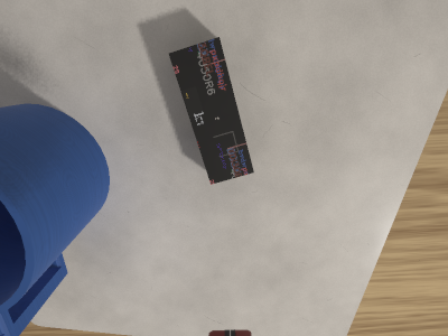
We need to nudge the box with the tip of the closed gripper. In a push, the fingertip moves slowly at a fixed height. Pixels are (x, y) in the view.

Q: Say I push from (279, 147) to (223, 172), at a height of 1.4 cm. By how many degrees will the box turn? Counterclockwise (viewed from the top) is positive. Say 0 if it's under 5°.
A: -31
